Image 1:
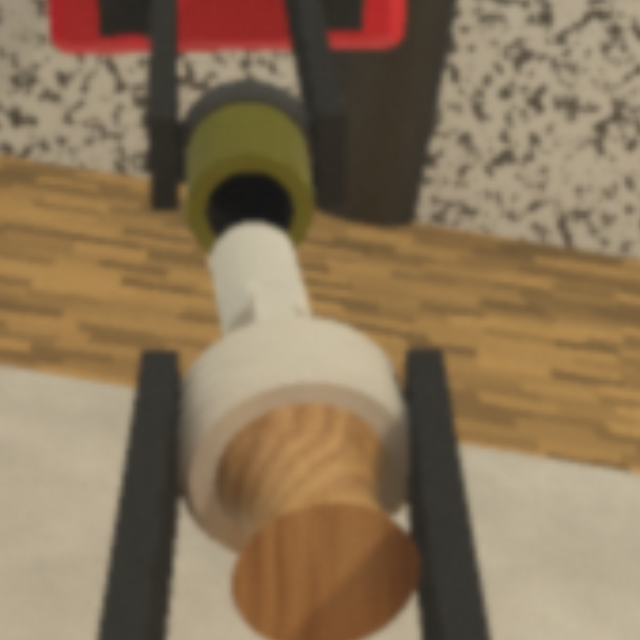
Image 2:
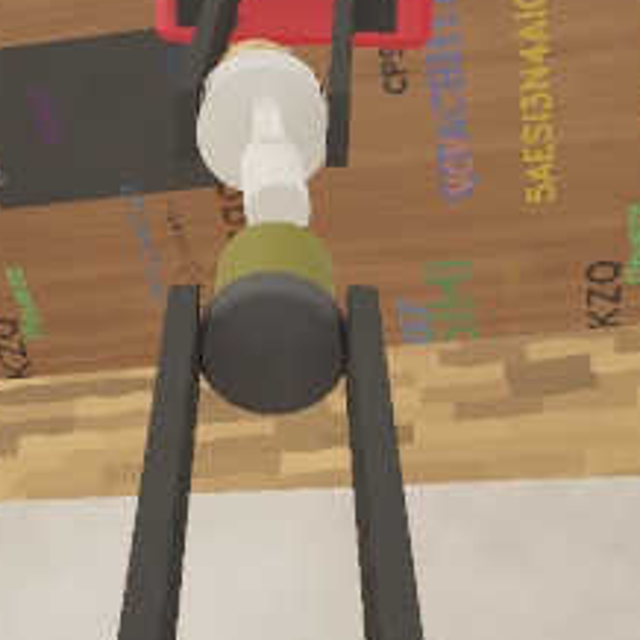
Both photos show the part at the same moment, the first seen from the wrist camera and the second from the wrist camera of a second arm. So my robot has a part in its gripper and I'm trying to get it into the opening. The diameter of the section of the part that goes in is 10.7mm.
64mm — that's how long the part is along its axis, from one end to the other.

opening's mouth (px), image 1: (250,211)
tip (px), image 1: (252,259)
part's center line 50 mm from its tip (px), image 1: (306,491)
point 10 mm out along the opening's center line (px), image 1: (251,244)
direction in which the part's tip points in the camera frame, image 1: [-0.15, -0.54, 0.83]
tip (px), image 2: (278,211)
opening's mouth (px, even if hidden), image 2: (275,271)
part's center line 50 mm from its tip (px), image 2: (260,106)
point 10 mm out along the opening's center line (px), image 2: (276,241)
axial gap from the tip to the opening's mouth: 17 mm
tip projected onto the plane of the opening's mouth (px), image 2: (276,262)
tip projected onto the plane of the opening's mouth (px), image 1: (249,201)

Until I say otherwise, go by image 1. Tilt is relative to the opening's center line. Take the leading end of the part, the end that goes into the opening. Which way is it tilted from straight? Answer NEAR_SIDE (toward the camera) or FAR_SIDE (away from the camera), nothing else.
NEAR_SIDE

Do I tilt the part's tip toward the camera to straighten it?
No.

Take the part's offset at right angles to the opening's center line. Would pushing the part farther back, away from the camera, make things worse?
No

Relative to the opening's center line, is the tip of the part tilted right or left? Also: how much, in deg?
left, 5°

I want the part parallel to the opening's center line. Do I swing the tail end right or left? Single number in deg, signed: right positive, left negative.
-5

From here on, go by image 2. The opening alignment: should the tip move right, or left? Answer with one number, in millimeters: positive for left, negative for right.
0

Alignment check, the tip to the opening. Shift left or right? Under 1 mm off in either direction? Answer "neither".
neither
